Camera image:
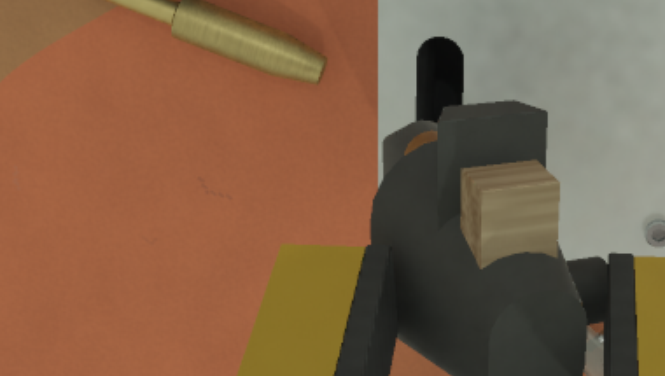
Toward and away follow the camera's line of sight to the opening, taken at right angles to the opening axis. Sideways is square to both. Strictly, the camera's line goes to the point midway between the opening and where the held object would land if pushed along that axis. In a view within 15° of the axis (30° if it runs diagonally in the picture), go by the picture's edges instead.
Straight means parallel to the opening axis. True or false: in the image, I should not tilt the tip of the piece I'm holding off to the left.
True
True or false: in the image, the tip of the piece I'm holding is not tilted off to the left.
False
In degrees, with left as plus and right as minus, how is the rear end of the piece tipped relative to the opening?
-24°
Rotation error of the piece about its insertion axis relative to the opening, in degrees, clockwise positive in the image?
-2
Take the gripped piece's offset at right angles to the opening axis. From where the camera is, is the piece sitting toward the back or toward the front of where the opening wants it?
back
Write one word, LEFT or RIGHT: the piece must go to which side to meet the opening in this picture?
RIGHT
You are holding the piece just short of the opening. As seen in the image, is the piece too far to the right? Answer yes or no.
No
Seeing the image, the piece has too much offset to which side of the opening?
The left
